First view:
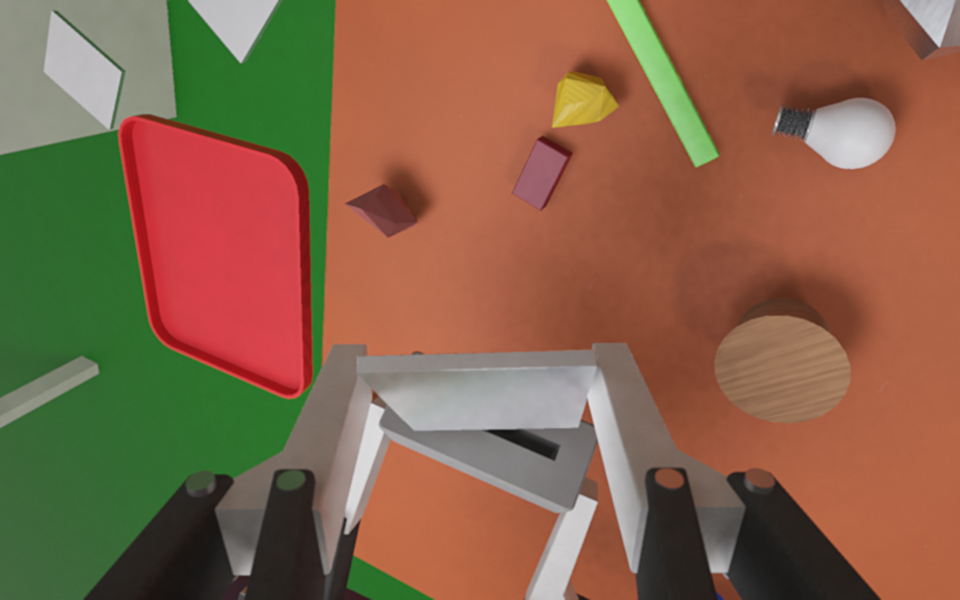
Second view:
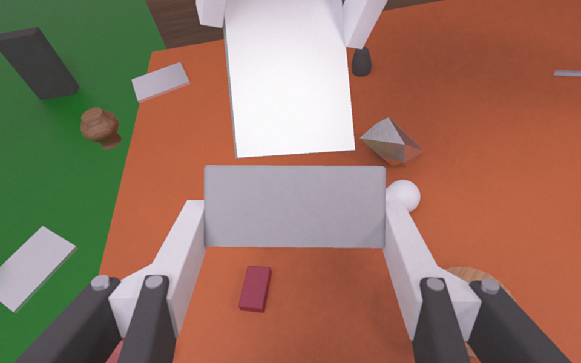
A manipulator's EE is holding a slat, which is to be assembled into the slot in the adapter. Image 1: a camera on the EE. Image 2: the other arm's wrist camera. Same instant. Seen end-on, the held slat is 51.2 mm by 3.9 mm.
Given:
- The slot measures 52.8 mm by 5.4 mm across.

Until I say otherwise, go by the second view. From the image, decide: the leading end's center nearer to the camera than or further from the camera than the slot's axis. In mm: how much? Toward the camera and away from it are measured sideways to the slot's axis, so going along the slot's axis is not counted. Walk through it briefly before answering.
Leading end at [298, 154], slot at [286, 166]
Gap along the axis ≈ 5.0 mm
Pushed straight in, it lands at [298, 166]
Its miss has a component of 0.0 px further from the camera
Scale that way ≈ 0.04 px/mm
Offset = 0.0 / 0.04 = 0.0 mm
=> 0.0 mm
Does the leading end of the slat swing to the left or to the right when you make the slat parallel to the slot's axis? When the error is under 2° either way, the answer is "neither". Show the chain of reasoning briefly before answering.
Leading end at [298, 154]
50 mm back along its center line: [287, 30]
If it were straight, that would be at [298, 29]
The difference has a component of 11.9 px to the left
At about 2.49 px/mm, that's 11.9 / 2.49 = 4.8 mm
Its tail end leans asin(4.8 / 50) = 6° that way, so its leading end points to the right
=> Left
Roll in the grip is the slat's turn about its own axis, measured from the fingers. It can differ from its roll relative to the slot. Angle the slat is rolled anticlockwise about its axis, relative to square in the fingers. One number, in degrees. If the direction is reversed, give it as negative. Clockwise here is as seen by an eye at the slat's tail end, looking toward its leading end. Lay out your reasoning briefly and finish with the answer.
Across its leading end, its midline runs from [236, 158] to [352, 150]
Square in the fingers, that would run from [236, 158] to [352, 150]
So it's rolled about 0°
=> 0
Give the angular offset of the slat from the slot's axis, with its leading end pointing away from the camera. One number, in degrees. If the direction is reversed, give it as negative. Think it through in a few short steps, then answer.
Leading end at [298, 154]
50 mm back along its center line: [287, 30]
If it were straight, that would be at [298, 29]
The difference has a component of 0.4 px further from the camera
At about 0.93 px/mm, that's 0.4 / 0.93 = 0.4 mm
Its tail end leans asin(0.4 / 50) = 0° that way
=> 0
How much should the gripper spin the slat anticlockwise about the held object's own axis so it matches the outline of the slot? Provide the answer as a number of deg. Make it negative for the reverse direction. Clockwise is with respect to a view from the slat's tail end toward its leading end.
-23
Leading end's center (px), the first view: [495, 423]
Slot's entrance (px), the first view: [481, 420]
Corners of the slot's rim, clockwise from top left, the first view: [410, 380], [561, 445], [554, 461], [403, 396]
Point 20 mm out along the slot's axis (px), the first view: [481, 410]
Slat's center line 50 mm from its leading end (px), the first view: [482, 383]
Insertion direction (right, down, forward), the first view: [0.00, 0.33, 0.94]
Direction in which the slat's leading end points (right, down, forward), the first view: [0.09, 0.37, 0.92]
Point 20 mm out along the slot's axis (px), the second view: [286, 116]
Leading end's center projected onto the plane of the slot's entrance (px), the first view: [494, 425]
